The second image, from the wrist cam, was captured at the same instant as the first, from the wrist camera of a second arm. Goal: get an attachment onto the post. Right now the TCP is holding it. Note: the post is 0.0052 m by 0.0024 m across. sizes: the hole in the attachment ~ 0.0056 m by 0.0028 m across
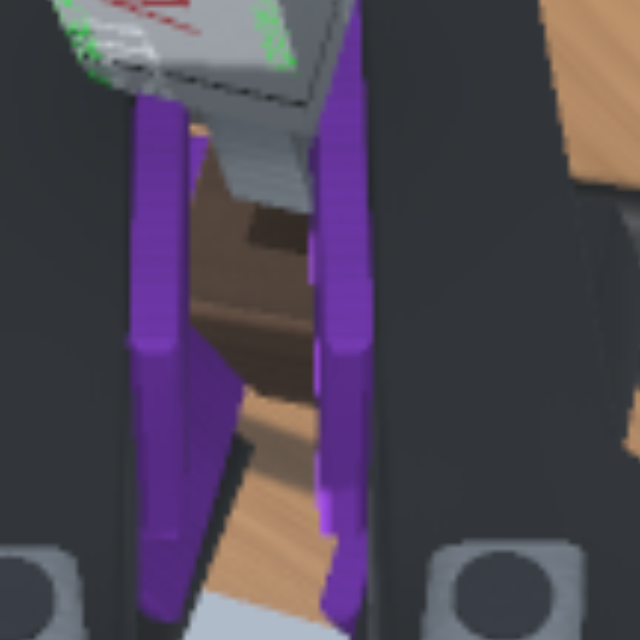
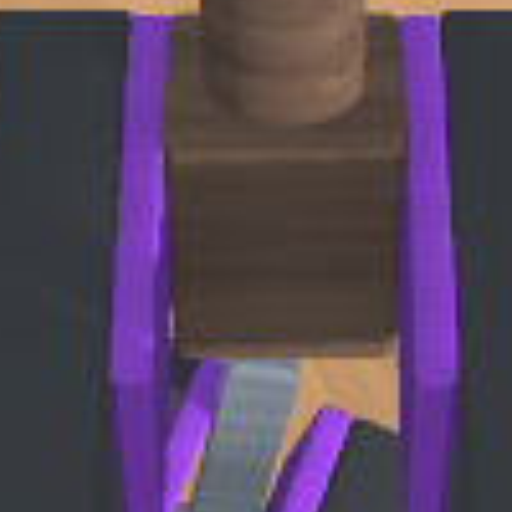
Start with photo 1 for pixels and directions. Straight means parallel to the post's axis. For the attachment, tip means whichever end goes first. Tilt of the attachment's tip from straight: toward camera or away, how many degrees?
Away, 5°
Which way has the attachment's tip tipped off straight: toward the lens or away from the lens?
Away from the lens, by 5°.
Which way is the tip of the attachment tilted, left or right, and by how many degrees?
Left, 8 degrees
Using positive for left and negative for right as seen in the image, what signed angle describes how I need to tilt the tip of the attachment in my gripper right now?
-8°
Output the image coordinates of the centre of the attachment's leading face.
(290, 230)
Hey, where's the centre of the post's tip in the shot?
(279, 190)
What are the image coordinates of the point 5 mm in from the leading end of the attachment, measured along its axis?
(311, 257)
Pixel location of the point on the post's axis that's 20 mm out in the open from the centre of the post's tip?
(310, 288)
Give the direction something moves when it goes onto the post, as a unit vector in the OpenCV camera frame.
[-0.12, -0.37, -0.92]
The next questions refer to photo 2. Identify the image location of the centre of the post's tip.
(265, 359)
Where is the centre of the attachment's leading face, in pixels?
(285, 290)
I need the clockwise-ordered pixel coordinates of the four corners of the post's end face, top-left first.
(238, 349), (293, 355), (293, 368), (238, 362)
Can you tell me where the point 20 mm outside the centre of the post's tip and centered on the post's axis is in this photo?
(316, 172)
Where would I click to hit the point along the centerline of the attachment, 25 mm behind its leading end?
(283, 30)
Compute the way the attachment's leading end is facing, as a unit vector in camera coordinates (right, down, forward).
[-0.01, 0.66, 0.75]
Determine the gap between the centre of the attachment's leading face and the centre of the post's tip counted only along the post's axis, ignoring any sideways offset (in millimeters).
7.7 mm
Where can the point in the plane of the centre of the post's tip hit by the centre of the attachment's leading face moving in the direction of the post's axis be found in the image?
(266, 359)
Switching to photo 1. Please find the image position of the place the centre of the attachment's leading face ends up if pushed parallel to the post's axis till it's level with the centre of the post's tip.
(277, 190)
